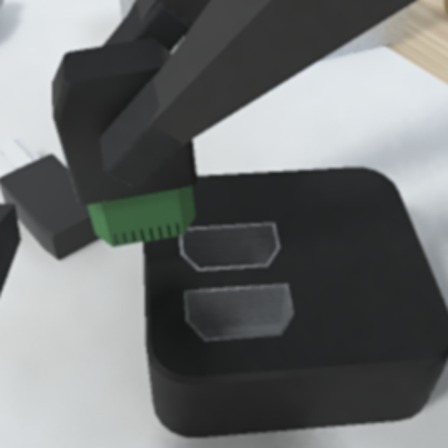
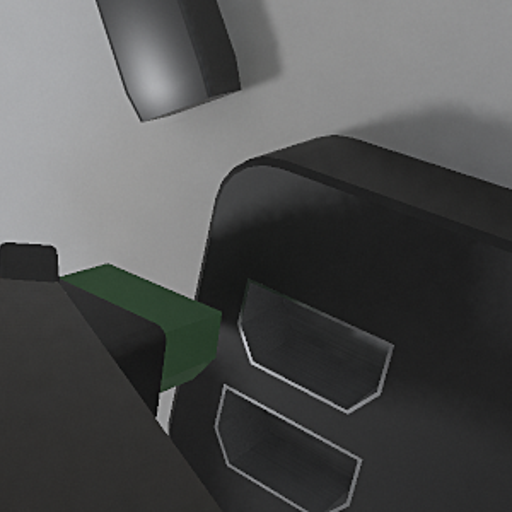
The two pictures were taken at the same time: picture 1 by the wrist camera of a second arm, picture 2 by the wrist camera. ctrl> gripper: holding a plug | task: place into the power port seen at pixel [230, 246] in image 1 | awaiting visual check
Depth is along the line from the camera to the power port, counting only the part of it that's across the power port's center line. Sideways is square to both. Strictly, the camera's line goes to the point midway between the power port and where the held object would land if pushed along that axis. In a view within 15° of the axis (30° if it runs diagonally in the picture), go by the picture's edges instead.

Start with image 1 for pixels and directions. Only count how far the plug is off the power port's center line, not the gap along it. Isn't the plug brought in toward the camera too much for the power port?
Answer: Yes
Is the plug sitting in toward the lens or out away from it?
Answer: in
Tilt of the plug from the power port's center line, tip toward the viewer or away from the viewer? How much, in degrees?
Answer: Toward, 1°
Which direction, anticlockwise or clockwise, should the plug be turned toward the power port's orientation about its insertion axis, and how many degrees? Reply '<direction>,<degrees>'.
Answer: clockwise,5
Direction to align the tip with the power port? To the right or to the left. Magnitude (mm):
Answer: Right, 19 mm
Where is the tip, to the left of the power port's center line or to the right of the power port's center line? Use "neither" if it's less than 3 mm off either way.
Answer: Left
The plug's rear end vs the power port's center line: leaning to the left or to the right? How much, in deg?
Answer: Left, 4°
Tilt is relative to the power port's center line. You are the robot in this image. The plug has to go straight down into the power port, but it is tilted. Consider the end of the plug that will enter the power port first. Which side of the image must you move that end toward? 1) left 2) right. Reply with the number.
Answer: 1
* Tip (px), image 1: (145, 222)
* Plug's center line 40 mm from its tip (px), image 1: (112, 61)
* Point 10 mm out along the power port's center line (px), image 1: (231, 216)
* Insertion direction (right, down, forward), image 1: [-0.01, 0.68, 0.73]
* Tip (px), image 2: (158, 322)
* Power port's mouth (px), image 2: (307, 349)
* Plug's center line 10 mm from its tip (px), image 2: (116, 337)
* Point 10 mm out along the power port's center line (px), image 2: (275, 370)
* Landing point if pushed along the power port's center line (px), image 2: (197, 303)
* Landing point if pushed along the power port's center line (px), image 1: (148, 255)
